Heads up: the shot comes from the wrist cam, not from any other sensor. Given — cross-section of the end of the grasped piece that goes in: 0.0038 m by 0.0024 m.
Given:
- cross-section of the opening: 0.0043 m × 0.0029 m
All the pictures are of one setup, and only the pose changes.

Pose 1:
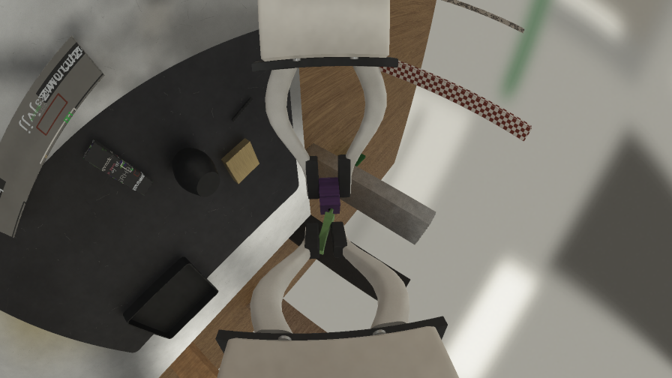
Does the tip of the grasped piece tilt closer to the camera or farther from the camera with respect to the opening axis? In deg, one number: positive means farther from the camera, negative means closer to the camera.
0
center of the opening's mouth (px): (330, 209)
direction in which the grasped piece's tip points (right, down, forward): [0.27, -0.84, 0.47]

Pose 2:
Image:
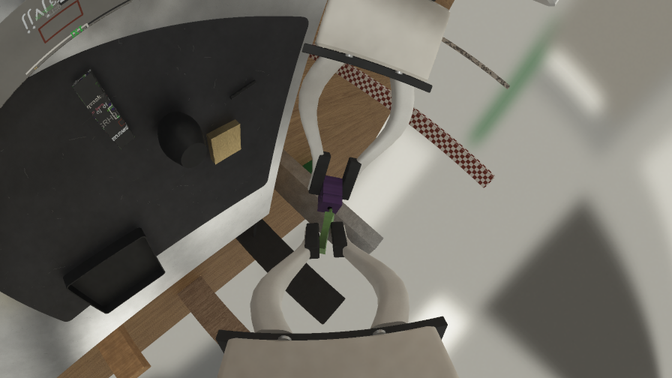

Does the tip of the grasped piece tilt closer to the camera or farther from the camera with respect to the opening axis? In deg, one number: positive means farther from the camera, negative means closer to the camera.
+3
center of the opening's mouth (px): (329, 208)
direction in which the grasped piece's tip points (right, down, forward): [0.21, -0.79, 0.57]

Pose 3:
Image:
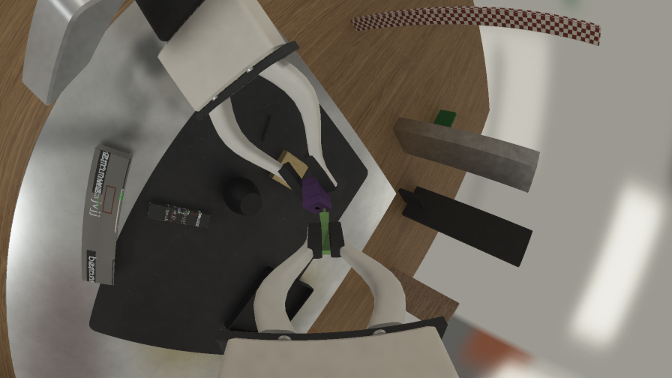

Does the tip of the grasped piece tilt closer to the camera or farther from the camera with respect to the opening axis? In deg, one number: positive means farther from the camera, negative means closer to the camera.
+3
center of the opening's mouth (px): (317, 208)
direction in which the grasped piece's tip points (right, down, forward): [-0.07, -0.85, 0.52]

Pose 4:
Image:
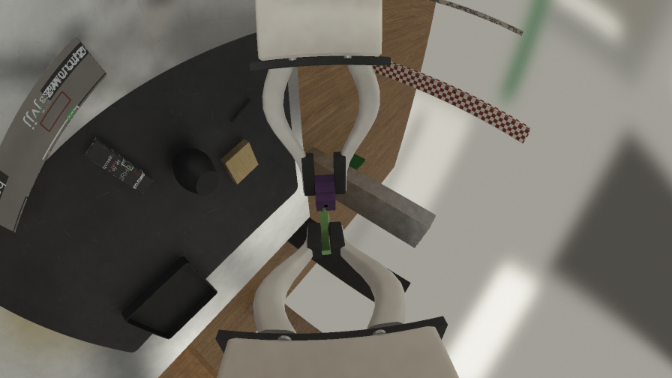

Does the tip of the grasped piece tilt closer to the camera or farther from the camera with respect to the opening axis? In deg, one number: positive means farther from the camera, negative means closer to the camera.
0
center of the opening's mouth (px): (325, 206)
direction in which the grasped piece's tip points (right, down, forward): [-0.07, -0.85, 0.52]

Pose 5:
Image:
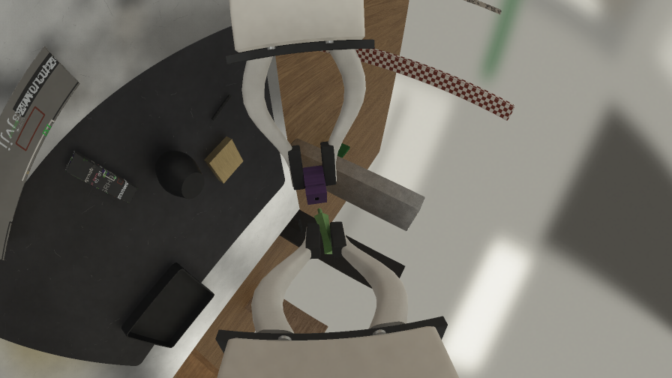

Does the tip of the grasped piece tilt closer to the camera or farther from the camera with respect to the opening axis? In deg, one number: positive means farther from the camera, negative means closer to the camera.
-3
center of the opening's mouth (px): (317, 198)
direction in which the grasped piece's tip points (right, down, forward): [-0.28, -0.87, 0.41]

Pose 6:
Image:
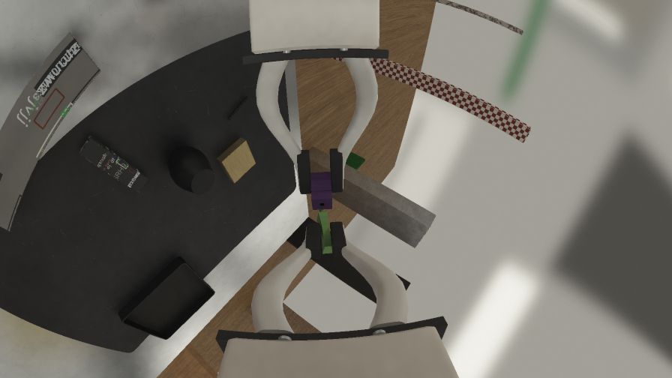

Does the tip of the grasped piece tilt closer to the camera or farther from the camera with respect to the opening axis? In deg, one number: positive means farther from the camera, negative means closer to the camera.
+10
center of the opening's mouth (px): (322, 204)
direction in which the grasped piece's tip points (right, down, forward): [-0.19, -0.74, 0.64]

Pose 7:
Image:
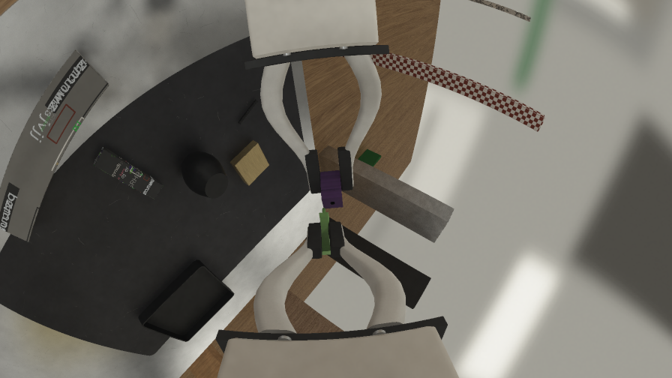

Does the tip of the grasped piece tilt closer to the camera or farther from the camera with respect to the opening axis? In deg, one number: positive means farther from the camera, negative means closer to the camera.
-2
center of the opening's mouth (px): (332, 203)
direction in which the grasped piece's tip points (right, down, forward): [-0.07, -0.87, 0.48]

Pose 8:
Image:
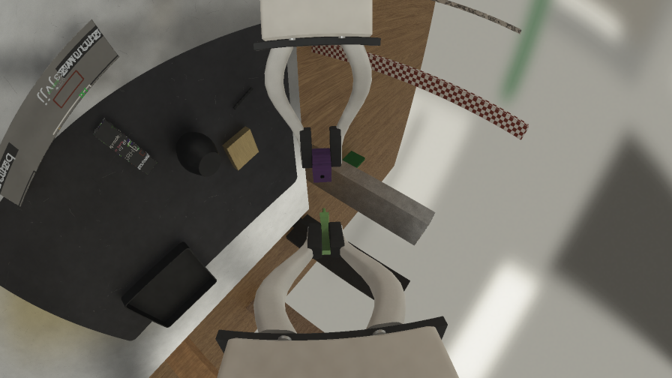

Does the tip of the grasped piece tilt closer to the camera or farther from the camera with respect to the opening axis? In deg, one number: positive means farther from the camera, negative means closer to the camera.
0
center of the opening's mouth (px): (322, 176)
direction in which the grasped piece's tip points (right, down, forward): [-0.07, -0.85, 0.52]
